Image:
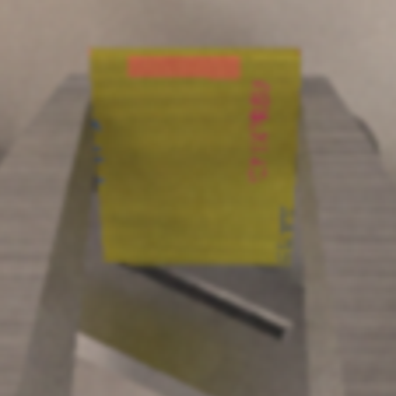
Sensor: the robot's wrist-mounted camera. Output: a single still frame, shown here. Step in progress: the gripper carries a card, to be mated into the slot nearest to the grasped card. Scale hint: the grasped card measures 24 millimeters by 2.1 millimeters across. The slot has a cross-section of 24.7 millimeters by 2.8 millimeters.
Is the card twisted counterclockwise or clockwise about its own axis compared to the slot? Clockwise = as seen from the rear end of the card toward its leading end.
Counterclockwise
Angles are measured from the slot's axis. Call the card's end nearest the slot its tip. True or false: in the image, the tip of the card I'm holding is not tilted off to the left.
True
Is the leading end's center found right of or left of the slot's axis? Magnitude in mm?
1.8 mm left
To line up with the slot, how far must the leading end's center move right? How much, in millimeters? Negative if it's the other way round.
+1.8
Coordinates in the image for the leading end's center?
(197, 259)
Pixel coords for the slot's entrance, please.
(199, 291)
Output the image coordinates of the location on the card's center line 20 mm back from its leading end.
(196, 136)
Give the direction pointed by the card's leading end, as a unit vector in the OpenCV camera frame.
[0.01, 0.81, 0.59]
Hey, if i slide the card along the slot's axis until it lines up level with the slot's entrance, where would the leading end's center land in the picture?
(186, 287)
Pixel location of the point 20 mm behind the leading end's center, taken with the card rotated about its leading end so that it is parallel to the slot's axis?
(243, 141)
